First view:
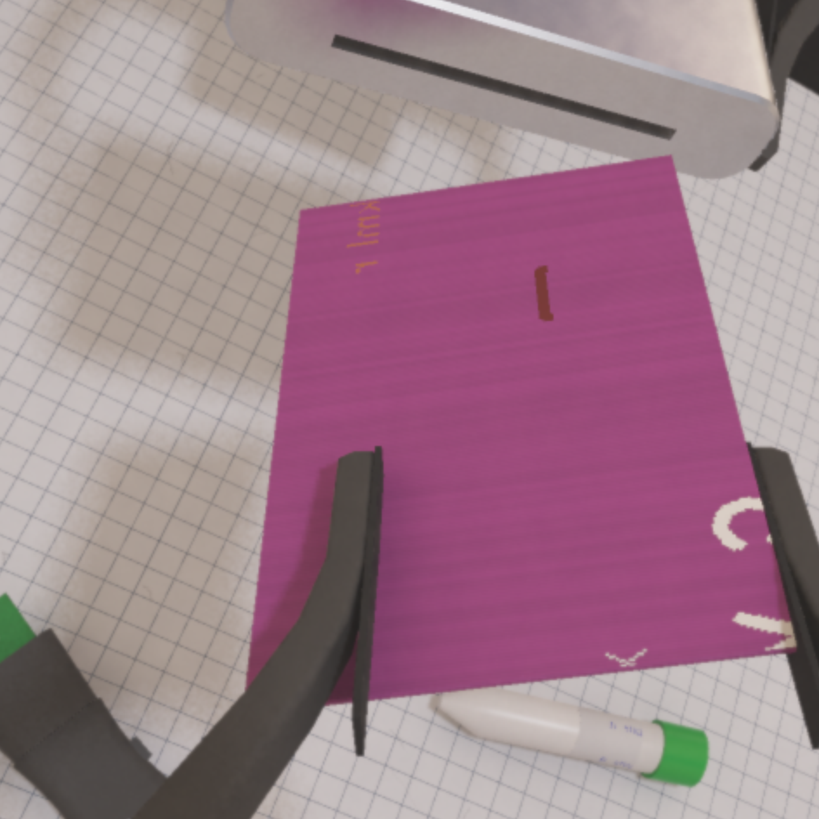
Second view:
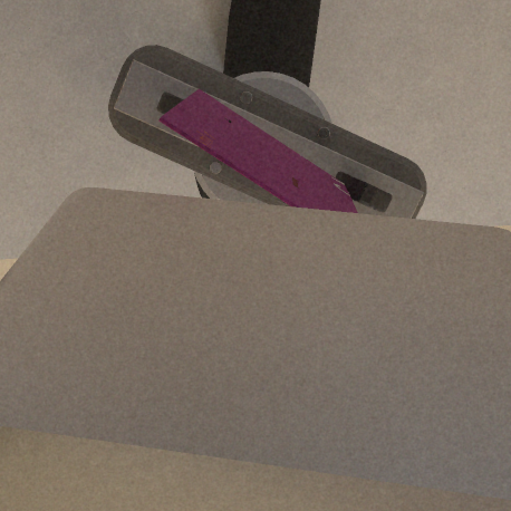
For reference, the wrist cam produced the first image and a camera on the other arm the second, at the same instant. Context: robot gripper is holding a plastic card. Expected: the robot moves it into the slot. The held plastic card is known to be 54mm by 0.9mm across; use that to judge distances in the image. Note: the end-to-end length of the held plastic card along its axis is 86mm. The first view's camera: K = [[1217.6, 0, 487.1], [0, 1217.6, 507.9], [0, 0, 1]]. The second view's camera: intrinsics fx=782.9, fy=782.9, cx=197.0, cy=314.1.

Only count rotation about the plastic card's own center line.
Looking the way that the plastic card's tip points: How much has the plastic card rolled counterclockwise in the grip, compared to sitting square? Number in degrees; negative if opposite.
8

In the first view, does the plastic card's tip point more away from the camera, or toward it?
Away

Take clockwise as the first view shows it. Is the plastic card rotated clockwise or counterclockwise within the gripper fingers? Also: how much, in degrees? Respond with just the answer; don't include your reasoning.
8° counterclockwise
